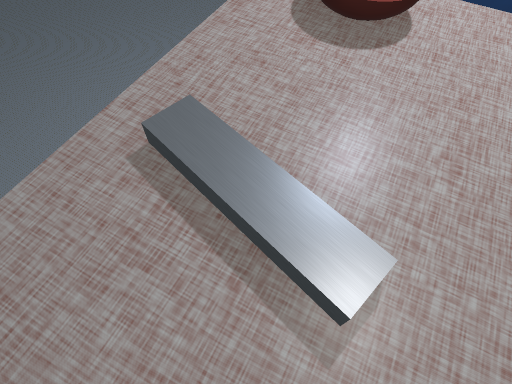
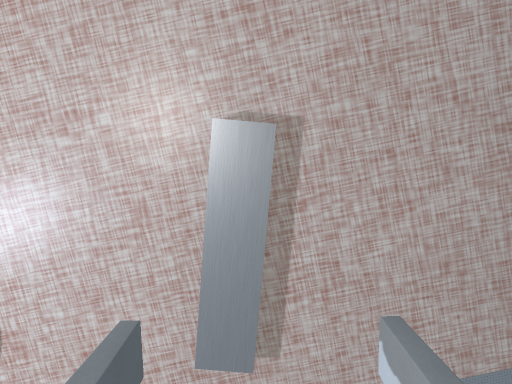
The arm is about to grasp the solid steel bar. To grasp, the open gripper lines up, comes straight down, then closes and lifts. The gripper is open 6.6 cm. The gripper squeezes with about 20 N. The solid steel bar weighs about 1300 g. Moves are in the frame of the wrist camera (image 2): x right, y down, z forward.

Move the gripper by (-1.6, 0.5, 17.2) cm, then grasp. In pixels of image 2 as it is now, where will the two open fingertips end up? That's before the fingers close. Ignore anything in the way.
(193, 255) and (280, 254)

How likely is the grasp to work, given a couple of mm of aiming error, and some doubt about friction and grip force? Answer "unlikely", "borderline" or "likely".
likely
